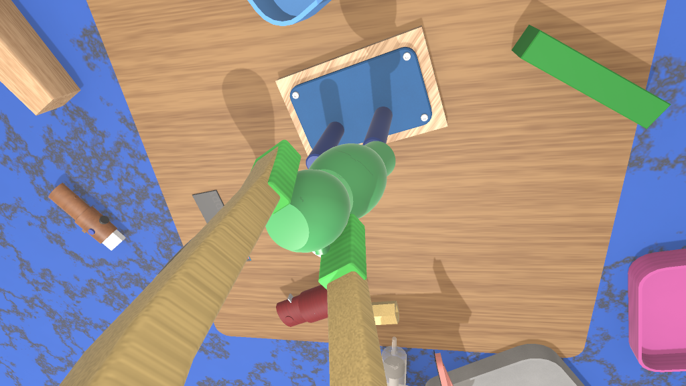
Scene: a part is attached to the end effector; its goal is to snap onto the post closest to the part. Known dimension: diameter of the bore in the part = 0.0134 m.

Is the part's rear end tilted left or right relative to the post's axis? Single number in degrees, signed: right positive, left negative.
-16.1

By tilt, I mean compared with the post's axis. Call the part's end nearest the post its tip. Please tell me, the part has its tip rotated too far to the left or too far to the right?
Too far to the right.

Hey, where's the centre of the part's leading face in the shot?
(377, 159)

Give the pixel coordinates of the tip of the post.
(373, 148)

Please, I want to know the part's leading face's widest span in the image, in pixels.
38 px

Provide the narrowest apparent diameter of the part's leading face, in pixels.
34 px

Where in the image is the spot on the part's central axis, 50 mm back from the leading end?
(334, 191)

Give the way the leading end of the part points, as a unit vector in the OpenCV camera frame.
[0.43, -0.33, 0.84]

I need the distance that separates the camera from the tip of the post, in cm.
21.2 cm

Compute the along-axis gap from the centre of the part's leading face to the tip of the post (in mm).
12 mm

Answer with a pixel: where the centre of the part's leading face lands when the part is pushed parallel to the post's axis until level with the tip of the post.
(380, 150)

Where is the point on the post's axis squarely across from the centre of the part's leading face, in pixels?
(370, 157)
